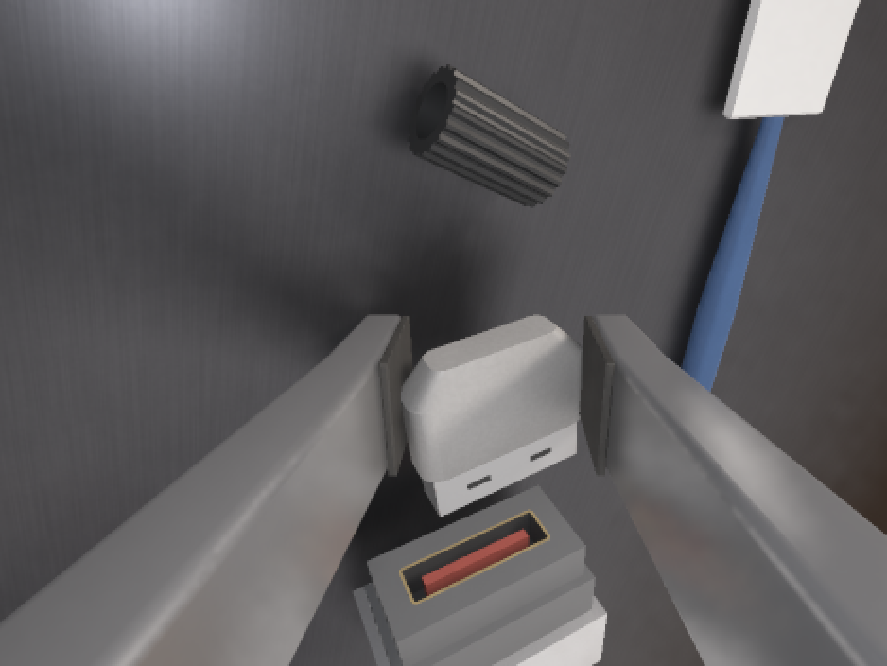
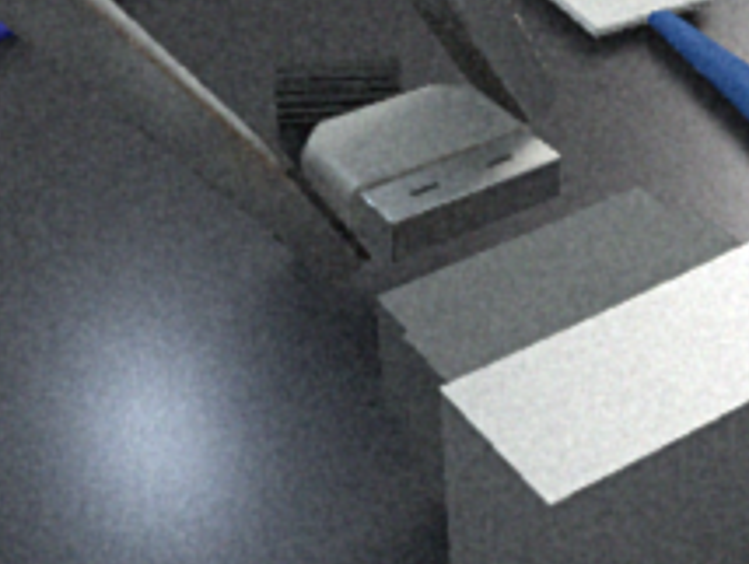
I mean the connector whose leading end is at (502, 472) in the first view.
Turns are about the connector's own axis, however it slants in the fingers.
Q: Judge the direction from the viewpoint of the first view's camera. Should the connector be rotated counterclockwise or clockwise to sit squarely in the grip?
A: clockwise
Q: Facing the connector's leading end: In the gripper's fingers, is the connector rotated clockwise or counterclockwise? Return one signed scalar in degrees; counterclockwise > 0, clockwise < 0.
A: -29
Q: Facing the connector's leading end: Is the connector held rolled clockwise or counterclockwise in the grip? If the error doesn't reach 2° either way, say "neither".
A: clockwise
